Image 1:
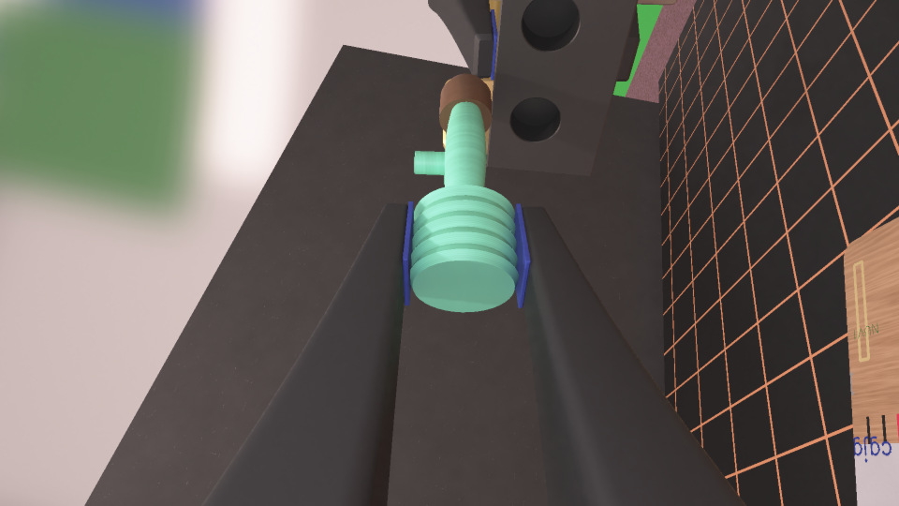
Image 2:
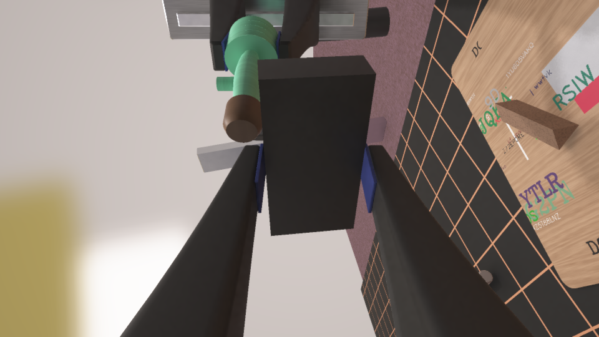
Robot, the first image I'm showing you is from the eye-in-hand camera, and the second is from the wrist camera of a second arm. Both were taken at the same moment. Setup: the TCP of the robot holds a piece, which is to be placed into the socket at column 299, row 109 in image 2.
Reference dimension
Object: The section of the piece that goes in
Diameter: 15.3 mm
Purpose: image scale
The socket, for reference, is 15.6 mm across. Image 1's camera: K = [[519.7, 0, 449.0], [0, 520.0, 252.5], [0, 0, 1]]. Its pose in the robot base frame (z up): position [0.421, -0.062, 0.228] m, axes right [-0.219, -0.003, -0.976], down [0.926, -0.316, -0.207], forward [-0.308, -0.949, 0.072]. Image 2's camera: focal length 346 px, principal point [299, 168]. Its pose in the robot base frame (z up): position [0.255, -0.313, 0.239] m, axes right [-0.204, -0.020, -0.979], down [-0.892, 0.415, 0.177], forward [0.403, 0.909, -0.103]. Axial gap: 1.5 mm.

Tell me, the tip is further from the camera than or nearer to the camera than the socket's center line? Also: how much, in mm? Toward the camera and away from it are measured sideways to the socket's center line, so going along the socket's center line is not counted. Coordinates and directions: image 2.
Further, 8.6 mm
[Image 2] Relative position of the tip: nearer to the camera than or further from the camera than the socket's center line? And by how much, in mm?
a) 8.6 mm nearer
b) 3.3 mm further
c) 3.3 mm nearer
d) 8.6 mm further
d
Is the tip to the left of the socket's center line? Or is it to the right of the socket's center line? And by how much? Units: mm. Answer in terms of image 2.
Left, 22.6 mm
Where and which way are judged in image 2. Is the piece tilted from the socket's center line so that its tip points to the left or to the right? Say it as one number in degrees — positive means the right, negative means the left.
-6
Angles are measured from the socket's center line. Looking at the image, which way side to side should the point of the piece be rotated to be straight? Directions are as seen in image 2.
Right
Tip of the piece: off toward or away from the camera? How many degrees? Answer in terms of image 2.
Away, 11°
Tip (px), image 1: [465, 90]
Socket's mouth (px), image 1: [535, 120]
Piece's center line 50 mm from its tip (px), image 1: [464, 220]
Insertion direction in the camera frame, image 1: [0.12, -0.70, 0.70]
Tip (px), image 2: [241, 131]
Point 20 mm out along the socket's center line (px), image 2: [294, 85]
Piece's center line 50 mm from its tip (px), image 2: [251, 59]
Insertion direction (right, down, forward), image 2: [0.12, 0.62, -0.77]
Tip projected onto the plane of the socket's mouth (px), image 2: [241, 133]
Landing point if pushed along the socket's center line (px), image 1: [466, 88]
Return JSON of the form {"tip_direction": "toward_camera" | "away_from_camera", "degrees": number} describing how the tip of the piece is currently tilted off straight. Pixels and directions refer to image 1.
{"tip_direction": "toward_camera", "degrees": 11}
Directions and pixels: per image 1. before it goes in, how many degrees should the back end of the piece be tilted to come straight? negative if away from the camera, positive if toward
+11°
